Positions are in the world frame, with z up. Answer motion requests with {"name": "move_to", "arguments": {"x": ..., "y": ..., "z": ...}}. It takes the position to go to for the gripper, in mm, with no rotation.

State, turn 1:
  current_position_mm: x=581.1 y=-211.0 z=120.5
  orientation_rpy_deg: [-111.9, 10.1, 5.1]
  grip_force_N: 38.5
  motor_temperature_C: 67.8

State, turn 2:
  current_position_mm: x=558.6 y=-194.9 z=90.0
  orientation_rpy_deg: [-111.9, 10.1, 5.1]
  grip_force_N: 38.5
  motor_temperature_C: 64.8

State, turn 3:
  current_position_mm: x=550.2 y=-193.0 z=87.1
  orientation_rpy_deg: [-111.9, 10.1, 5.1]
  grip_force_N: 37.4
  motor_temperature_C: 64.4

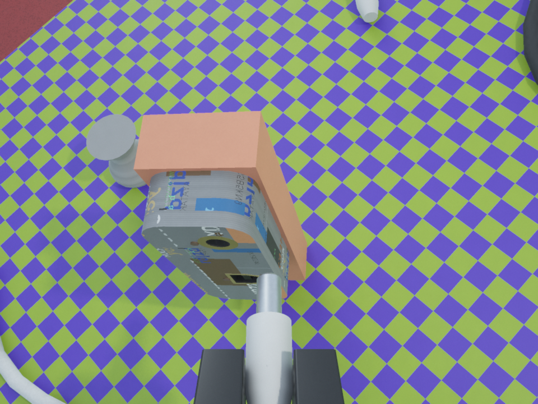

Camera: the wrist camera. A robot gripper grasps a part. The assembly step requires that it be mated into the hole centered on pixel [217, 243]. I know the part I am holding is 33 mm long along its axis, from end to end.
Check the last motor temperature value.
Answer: 64.4 C
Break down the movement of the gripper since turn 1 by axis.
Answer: x=-30.9 y=18.0 z=-33.4
